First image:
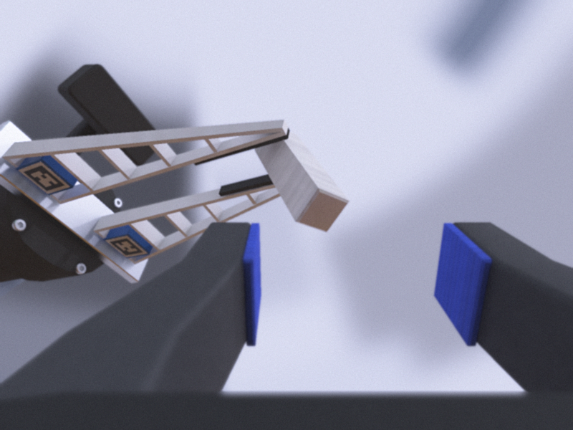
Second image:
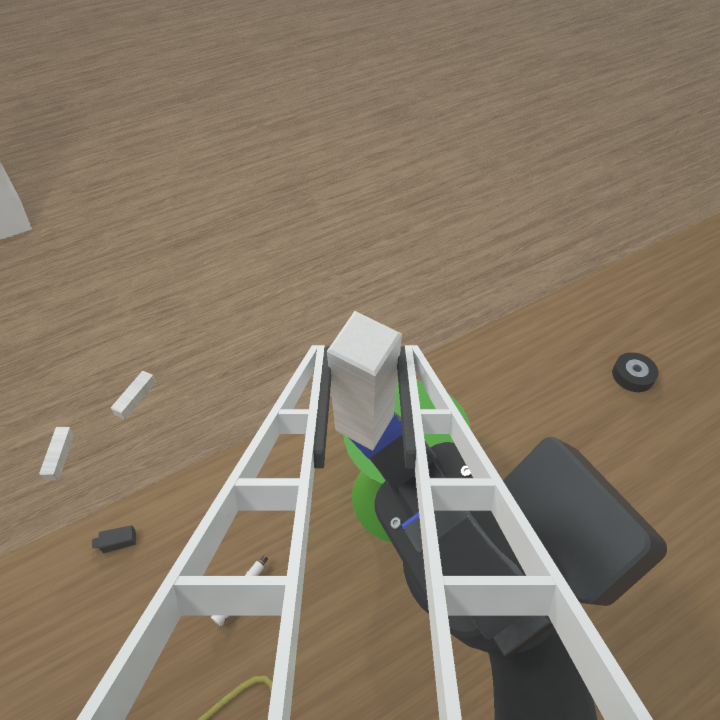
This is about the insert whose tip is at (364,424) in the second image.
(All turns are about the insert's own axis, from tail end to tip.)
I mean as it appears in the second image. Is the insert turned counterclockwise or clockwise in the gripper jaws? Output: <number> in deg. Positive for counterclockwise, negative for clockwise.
-30
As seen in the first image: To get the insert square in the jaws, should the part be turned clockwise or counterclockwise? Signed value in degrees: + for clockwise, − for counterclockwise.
+30
